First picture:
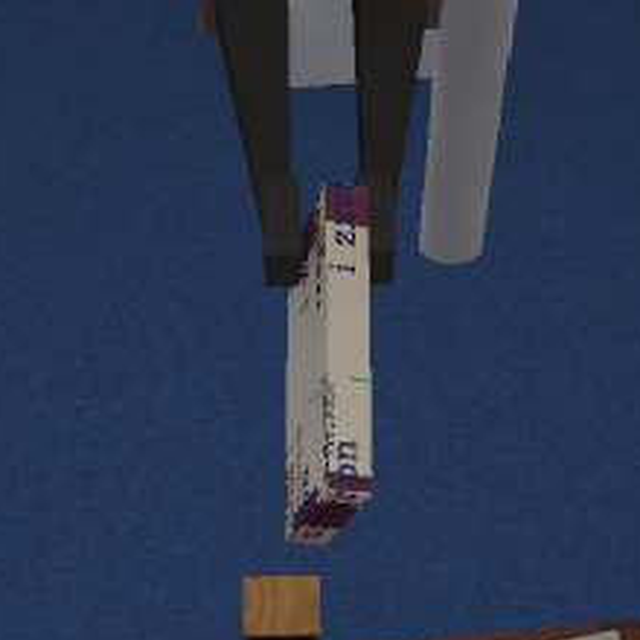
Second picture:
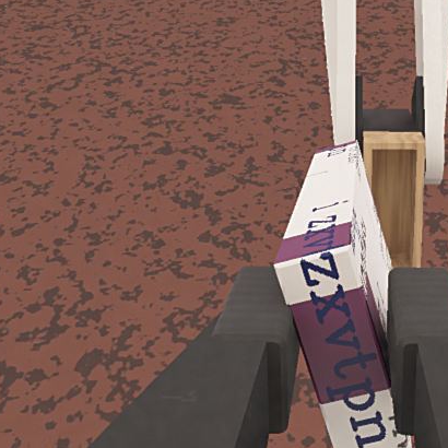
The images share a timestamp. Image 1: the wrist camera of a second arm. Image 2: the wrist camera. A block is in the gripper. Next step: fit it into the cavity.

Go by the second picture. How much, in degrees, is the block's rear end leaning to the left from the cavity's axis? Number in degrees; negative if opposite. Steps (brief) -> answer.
Tip at (354, 207)
50 mm back along its center line: (347, 336)
If it were straight, that would be at (356, 345)
The difference has a component of 7.1 px to the left
At about 9.4 px/mm, that's 7.1 / 9.4 = 0.8 mm
Its rear end leans asin(0.8 / 50) = 1° that way, so its tip points to the right
So: 1
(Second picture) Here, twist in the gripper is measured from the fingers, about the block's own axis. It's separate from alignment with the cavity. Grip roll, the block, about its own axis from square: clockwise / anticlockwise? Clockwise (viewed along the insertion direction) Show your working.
Across its tip, its midline runs from (334, 212) to (374, 202)
Square in the fingers, that would run from (333, 207) to (375, 207)
So it's rolled about 16° anticlockwise
So: anticlockwise
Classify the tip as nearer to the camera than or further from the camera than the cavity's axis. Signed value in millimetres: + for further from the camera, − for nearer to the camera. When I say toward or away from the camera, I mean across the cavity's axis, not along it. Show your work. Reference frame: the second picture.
The second picture: tip at (354, 207), cavity at (393, 209)
The first picture: tip at (326, 520), cavity at (281, 604)
Let g be the gap along the axis, d the offset away from the second picture's camera, and s the offset to the right in the second picture
s ≈ -7.2 mm
In the second picture it looks -1.8 mm out along the axis: 0.3 g + 0.95 d + 0.09 s = -1.8
In the first picture it looks 14.1 mm out along the axis: 0.95 g - 0.32 d + 0.04 s = 14.1
Solving: g = 13.3 mm, d = -5.4 mm
So: -5.4
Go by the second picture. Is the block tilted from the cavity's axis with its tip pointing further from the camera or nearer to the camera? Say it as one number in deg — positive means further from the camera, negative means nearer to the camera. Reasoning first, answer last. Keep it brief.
Tip at (354, 207)
50 mm back along its center line: (347, 336)
If it were straight, that would be at (356, 345)
The difference has a component of 10.3 px nearer to the camera
At about 8.48 px/mm, that's 10.3 / 8.48 = 1.2 mm
Its rear end leans asin(1.2 / 50) = 1° that way, so its tip points further from the camera
So: 1
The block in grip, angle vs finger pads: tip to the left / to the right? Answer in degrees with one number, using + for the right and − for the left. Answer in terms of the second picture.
1
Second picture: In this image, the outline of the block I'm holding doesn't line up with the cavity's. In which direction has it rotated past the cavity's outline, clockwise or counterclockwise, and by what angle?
Counterclockwise, 16°.
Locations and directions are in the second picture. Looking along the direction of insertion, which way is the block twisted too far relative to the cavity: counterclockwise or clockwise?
counterclockwise
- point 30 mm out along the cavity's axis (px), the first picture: (279, 443)
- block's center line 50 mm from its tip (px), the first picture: (325, 257)
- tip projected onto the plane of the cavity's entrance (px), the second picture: (354, 187)
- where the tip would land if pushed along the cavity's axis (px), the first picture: (328, 594)
